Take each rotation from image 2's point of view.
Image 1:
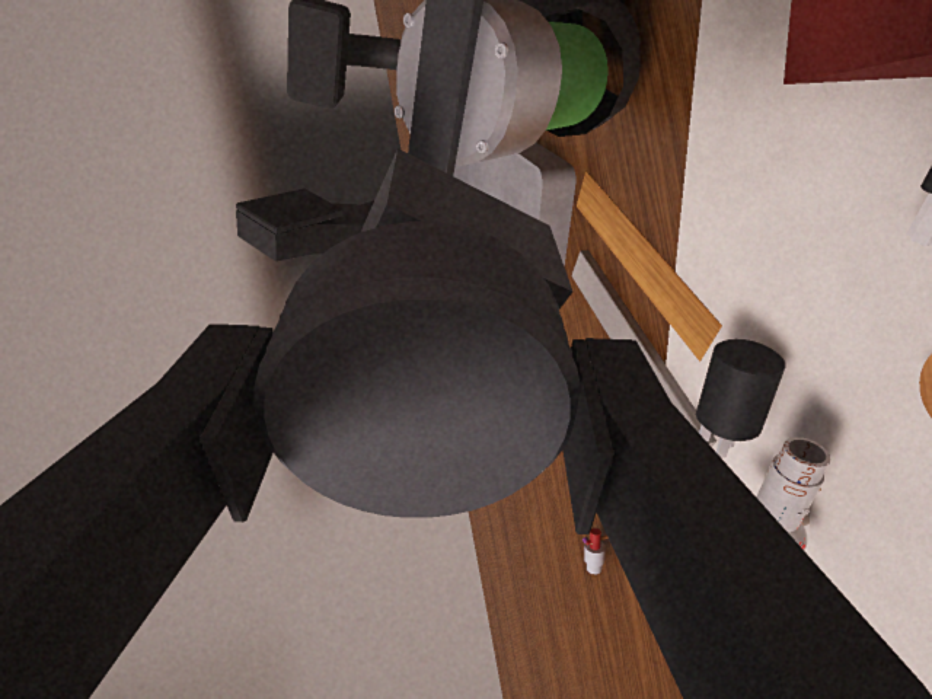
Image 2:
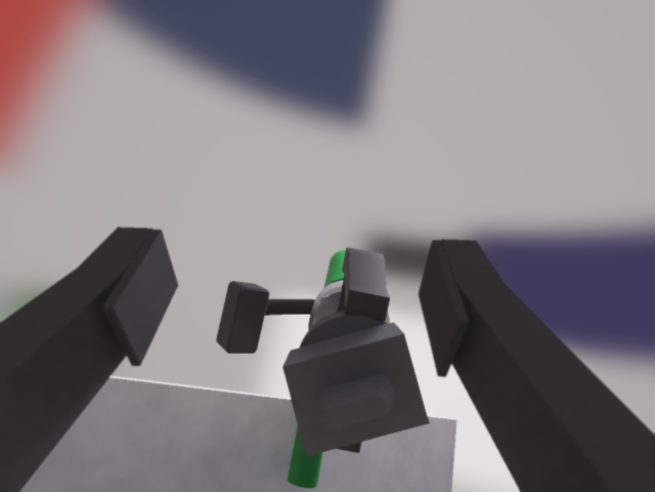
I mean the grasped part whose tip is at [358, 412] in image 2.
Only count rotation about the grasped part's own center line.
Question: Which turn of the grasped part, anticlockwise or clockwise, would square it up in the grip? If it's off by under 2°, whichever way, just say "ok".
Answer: clockwise
